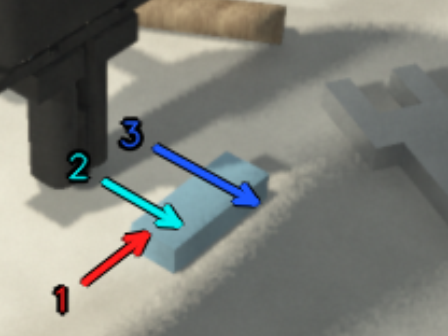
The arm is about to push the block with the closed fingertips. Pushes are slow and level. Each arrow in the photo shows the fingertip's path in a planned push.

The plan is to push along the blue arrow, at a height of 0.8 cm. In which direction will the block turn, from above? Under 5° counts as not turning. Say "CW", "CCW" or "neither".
CW

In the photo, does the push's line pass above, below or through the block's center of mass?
Above it

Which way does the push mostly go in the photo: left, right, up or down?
right
